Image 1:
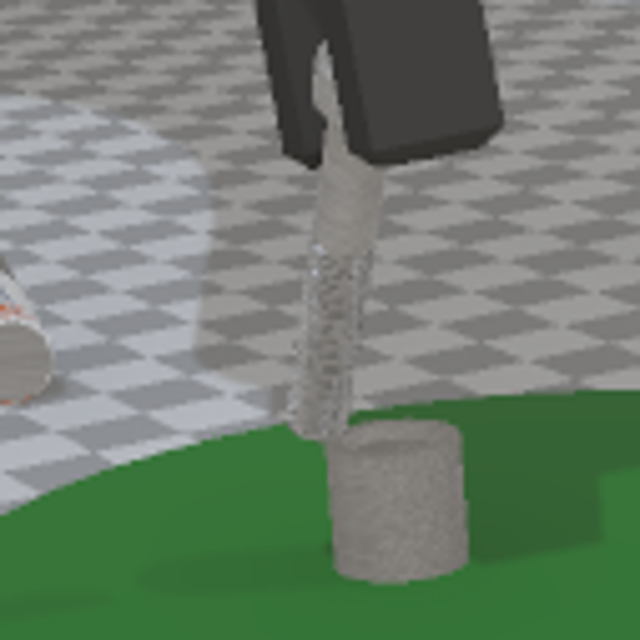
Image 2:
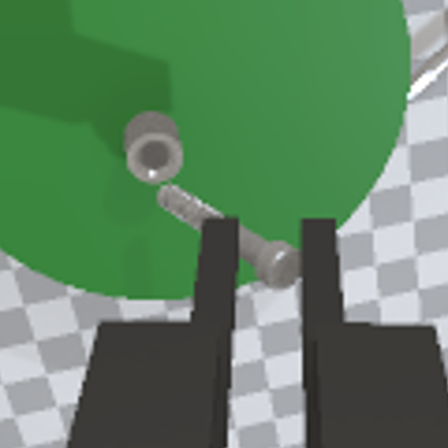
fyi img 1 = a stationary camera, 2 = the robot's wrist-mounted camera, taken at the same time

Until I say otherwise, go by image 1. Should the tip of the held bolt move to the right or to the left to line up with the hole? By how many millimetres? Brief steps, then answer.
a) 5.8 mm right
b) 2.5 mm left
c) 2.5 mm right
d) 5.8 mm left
Tip at (316, 421), hole at (392, 437)
Gap along the axis ≈ 2.9 mm
Pushed straight in, it lands at (319, 456)
Its miss has a component of 74.5 px to the left
Scale that way ≈ 12.85 px/mm
Offset = 74.5 / 12.85 = 5.8 mm
=> a
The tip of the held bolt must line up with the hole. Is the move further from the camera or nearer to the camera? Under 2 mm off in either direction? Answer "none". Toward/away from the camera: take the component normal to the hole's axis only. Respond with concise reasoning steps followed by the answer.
Image 1: tip at (316, 421), hole at (392, 437)
Image 2: tip at (167, 195), hole at (155, 158)
Let g be the gap along the axis, d the offset away from image 1's camera, and s the offset to the right in image 1
s ≈ -5.8 mm
In image 1 it looks 1.7 mm out along the axis: 0.96 g + 0.28 d = 1.7
In image 2 it looks 1.1 mm across the axis (right is positive): -0.91 d + 0.4 s = 1.1
Solving: g = 2.9 mm, d = -3.8 mm
=> further
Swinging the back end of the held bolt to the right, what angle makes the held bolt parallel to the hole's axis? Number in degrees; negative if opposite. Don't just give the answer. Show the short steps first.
Tip at (316, 421)
20 mm back along its center line: (345, 224)
If it were straight, that would be at (295, 172)
The difference has a component of 46.4 px to the right
At about 13.31 px/mm, that's 46.4 / 13.31 = 3.5 mm
Its back end leans asin(3.5 / 20) = 10° that way, so its tip points to the left
=> -10
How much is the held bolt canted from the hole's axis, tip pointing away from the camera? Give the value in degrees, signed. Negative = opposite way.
26
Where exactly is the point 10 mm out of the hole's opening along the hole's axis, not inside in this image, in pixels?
(382, 315)
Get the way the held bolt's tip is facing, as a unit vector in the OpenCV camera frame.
[-0.06, 0.76, 0.65]
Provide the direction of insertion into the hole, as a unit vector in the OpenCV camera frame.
[0.10, 0.97, 0.24]
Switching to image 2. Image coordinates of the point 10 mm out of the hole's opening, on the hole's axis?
(159, 182)
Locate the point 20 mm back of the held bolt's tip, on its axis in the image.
(230, 234)
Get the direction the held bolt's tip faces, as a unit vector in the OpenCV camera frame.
[-0.64, -0.33, 0.69]
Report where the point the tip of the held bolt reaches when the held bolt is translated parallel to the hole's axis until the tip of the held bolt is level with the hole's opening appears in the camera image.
(166, 188)
